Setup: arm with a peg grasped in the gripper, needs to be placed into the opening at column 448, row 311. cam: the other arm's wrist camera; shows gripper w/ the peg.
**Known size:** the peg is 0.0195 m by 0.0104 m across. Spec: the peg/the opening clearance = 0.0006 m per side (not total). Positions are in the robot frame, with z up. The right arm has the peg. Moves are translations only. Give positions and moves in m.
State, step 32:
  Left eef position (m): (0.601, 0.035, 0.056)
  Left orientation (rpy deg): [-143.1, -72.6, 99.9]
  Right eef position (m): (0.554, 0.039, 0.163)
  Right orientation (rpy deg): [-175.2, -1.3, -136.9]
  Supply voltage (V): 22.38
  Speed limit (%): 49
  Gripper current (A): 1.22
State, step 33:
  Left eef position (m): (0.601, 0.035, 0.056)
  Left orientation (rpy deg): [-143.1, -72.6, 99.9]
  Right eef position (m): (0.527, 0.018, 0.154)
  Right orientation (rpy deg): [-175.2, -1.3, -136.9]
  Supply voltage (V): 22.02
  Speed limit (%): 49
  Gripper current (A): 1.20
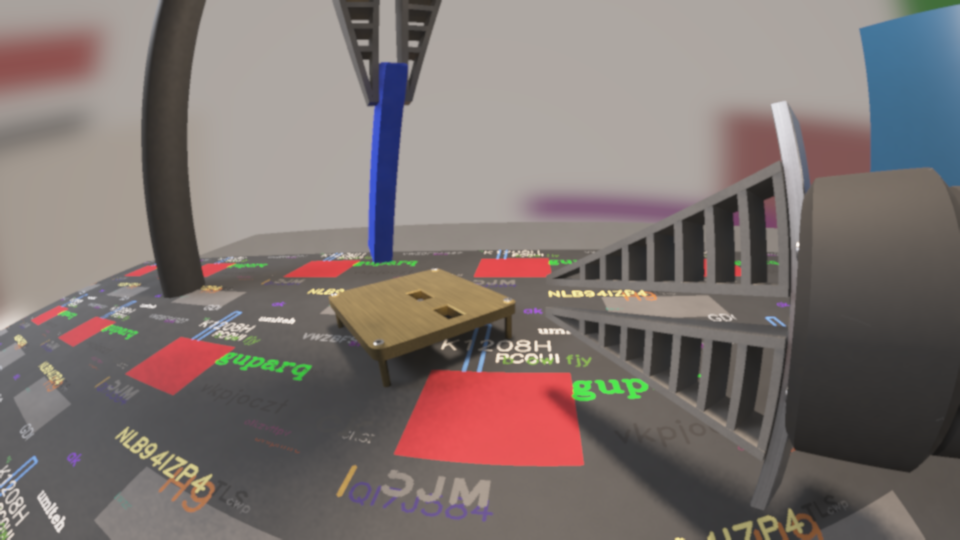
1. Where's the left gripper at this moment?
(0.601, 0.035, 0.056)
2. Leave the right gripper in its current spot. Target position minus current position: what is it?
(0.000, 0.000, 0.000)
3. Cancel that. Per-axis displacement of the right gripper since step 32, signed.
(-0.027, -0.021, -0.009)
